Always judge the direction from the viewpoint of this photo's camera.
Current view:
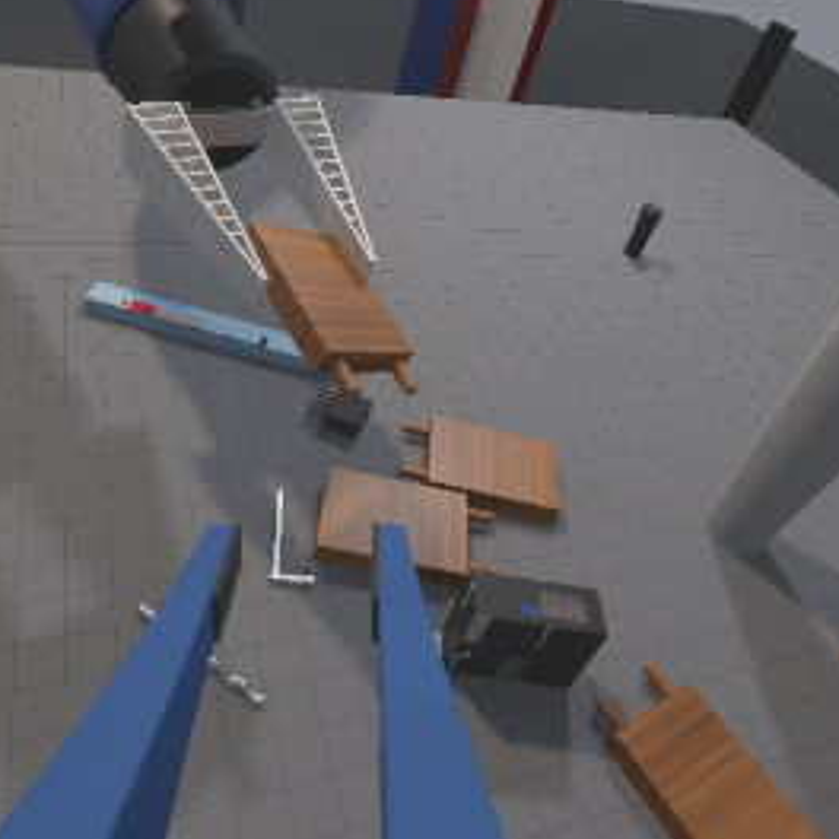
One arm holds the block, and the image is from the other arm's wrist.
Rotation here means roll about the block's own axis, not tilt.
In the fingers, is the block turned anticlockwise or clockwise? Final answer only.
Clockwise
